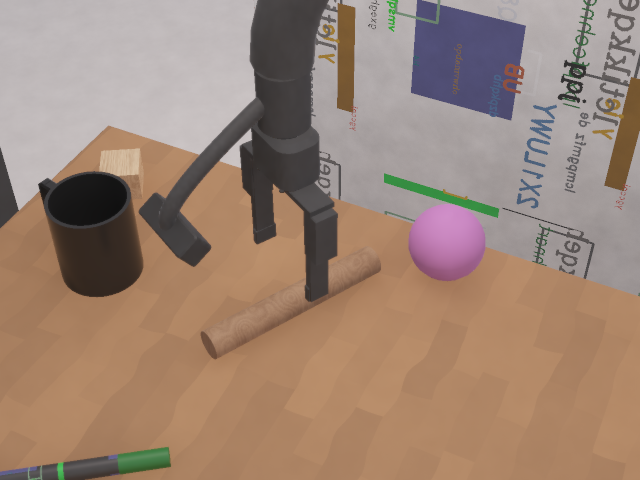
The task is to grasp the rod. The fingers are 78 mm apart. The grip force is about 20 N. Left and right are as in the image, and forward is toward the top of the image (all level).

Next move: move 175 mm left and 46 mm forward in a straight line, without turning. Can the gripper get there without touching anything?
No
